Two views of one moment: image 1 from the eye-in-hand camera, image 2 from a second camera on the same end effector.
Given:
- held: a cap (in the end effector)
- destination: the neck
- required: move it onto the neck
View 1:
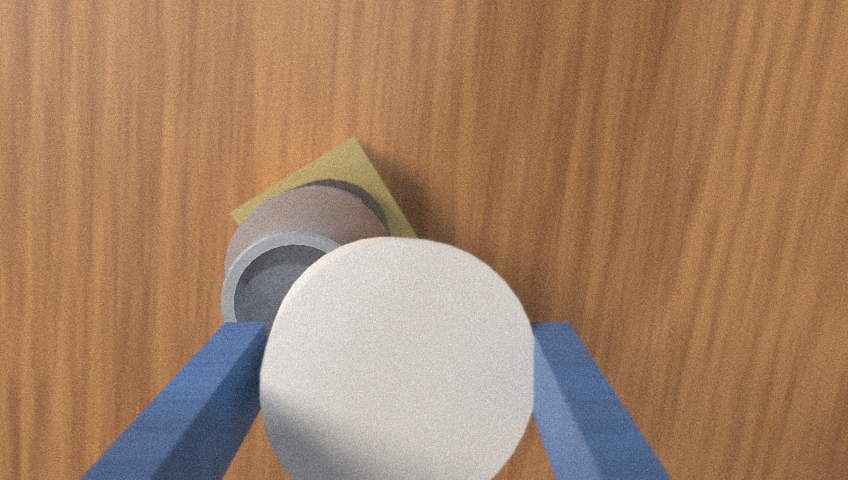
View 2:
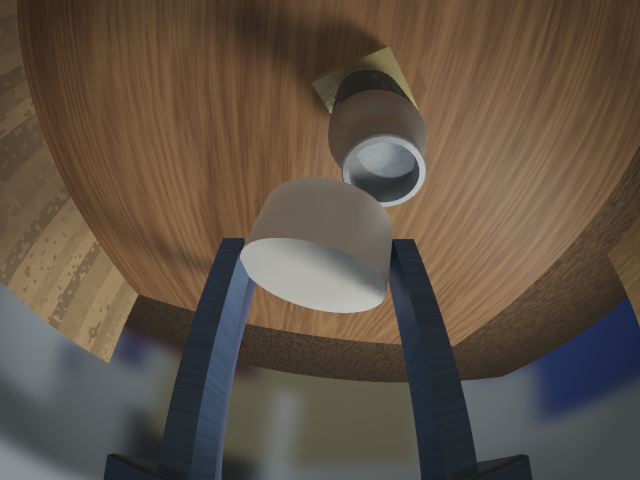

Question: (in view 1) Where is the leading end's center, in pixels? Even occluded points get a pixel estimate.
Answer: x=386, y=348

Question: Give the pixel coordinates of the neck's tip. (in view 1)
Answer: x=296, y=304

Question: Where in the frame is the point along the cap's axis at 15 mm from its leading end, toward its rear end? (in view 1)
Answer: x=400, y=368

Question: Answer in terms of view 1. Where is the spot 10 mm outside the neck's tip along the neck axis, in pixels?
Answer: x=290, y=315

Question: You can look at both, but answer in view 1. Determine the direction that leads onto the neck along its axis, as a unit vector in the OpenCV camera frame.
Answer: [-0.11, -0.14, 0.98]

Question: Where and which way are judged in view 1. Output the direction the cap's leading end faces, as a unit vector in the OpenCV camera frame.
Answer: [-0.24, -0.01, 0.97]

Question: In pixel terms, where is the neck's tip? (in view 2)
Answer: x=384, y=174

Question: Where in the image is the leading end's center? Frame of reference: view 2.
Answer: x=327, y=227

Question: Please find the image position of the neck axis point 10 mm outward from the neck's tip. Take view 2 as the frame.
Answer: x=386, y=187

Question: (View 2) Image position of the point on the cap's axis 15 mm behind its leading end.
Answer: x=316, y=264

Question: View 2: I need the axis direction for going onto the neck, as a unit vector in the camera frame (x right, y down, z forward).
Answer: [0.11, -0.73, 0.67]

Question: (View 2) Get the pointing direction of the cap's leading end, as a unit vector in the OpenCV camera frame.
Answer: [0.24, -0.80, 0.56]

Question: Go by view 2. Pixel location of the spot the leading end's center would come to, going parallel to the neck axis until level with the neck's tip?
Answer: x=333, y=171

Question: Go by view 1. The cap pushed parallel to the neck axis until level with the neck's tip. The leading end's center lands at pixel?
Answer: x=382, y=298

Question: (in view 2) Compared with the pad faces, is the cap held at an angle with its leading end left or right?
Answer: Right

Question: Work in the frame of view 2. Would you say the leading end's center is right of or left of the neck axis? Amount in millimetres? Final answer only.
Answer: 22.7 mm left

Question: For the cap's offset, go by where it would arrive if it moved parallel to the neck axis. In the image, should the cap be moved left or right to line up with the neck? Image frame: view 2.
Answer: Right

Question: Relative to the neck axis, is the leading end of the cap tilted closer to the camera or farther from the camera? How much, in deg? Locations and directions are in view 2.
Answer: 7° closer

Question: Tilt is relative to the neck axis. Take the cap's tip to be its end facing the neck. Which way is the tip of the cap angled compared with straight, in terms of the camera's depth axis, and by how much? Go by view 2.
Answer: Toward the camera, 7°

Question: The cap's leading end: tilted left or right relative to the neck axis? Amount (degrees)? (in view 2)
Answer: 9° right

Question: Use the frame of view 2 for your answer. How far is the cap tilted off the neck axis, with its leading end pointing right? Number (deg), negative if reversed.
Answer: 9
